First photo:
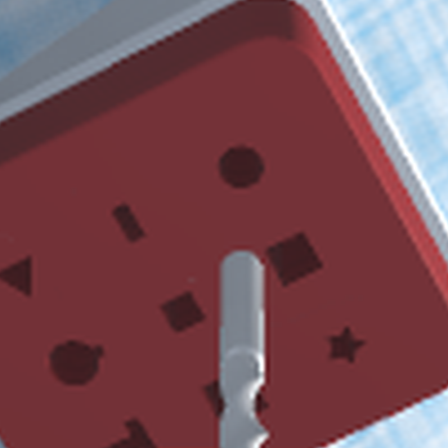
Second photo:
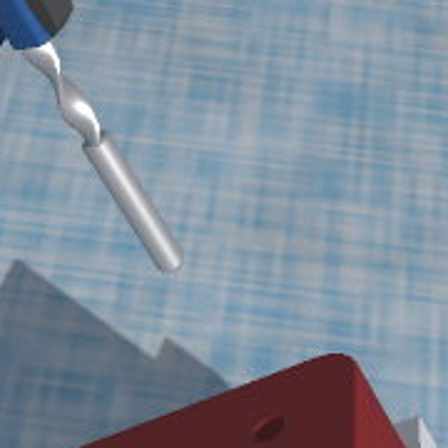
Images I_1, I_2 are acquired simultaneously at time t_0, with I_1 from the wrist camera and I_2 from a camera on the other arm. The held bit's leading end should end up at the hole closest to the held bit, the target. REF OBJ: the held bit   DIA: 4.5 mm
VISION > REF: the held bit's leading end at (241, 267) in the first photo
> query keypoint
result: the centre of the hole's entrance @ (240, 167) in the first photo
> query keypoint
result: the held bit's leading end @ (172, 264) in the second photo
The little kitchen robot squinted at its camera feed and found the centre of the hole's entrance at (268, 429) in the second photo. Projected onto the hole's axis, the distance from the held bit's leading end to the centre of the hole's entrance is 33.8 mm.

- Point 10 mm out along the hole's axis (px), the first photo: (241, 197)
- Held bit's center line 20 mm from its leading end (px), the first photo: (242, 349)
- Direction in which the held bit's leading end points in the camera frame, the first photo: [0.02, -0.25, 0.97]
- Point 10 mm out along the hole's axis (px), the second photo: (240, 384)
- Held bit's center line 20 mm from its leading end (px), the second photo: (108, 160)
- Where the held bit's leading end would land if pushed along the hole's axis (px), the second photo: (271, 423)
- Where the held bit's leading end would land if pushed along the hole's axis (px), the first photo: (240, 157)

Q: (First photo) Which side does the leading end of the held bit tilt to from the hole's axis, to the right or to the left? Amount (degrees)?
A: 0°

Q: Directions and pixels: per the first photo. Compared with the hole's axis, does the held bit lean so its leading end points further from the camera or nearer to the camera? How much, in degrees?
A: 0°

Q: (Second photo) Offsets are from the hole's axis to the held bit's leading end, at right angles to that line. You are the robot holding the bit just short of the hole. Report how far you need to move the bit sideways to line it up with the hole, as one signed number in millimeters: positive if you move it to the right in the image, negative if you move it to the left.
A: -1.0 mm
